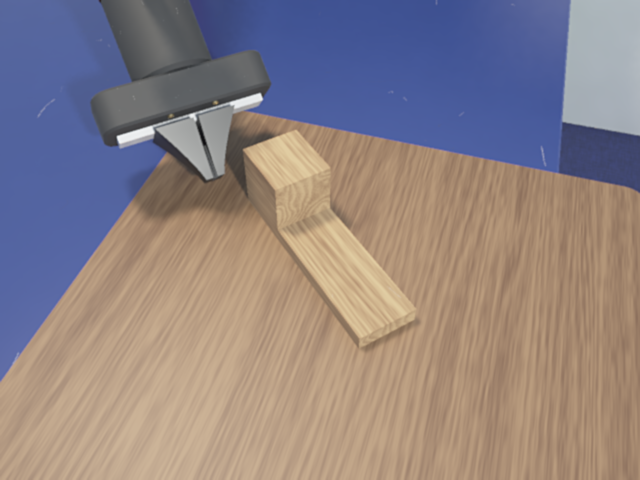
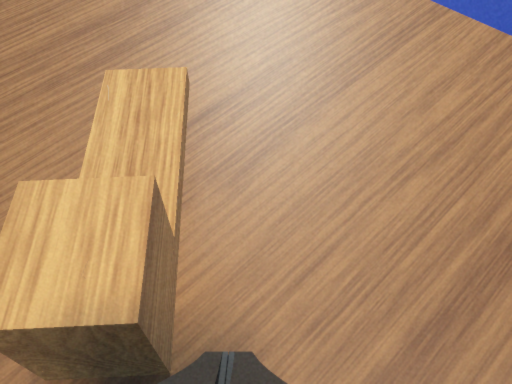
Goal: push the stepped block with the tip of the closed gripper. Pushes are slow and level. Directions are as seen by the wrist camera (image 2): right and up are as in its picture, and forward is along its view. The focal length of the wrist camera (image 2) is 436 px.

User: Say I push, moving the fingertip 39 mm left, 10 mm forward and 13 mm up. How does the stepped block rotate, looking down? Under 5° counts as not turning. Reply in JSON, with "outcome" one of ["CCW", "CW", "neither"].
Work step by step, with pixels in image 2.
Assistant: The push goes from [229, 371] to [109, 320].
In image 2, it goes mostly left.
The center of mass is at [114, 226]. Projected to the push's height, it's at [108, 215].
The push's line passes below the center of mass.
Pushing left, below the center of mass, turns it clockwise.
Answer: {"outcome": "CW"}
